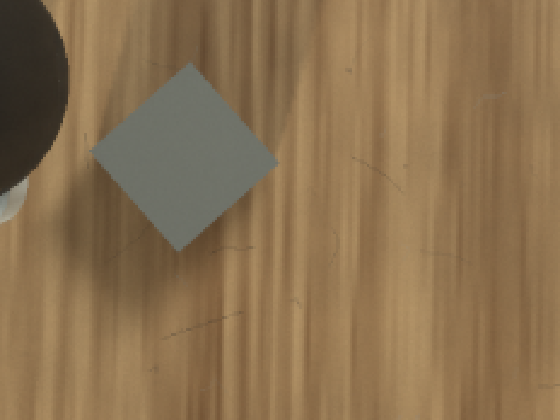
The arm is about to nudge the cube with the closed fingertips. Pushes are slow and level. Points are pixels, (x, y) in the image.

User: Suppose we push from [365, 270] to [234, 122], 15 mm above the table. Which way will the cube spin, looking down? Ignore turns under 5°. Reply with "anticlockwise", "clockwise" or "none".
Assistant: anticlockwise
